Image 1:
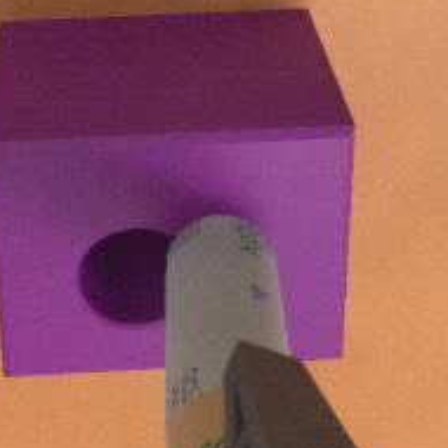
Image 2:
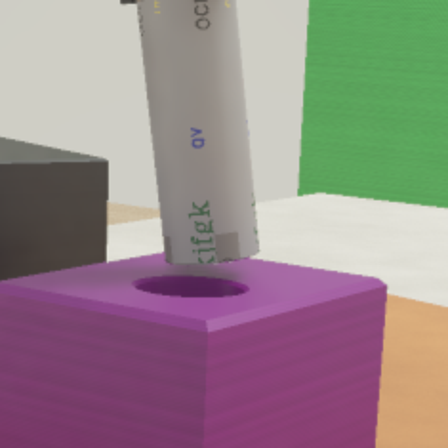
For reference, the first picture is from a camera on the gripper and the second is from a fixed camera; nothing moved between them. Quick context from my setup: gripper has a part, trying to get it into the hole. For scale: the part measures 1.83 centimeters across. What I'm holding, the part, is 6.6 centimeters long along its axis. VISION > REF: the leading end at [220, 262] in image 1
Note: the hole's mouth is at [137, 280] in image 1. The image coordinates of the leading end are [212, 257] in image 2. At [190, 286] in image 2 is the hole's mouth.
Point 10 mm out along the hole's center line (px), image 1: [139, 317]
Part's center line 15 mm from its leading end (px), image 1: [224, 309]
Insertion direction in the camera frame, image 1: [-0.06, -0.42, 0.90]
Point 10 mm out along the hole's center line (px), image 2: [192, 231]
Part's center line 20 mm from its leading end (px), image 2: [201, 152]
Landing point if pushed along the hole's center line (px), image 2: [212, 273]
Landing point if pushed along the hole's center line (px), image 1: [218, 252]
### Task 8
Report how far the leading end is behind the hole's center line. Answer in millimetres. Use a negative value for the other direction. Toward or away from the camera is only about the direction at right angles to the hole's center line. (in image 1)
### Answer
-3.8
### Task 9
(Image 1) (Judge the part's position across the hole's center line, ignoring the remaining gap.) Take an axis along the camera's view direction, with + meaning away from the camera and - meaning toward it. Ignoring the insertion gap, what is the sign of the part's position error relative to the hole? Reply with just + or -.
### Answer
-
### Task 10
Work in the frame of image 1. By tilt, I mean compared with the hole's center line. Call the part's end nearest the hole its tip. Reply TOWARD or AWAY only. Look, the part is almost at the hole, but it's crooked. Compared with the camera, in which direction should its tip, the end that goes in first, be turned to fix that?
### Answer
TOWARD
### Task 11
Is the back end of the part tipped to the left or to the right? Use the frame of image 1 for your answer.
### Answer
left
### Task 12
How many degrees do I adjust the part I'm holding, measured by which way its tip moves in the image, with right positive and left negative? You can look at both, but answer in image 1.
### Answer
-3°
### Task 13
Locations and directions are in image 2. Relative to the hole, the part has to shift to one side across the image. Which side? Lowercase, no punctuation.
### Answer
left
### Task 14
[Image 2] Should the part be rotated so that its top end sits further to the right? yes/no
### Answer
yes
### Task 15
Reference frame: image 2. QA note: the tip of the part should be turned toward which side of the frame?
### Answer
Left
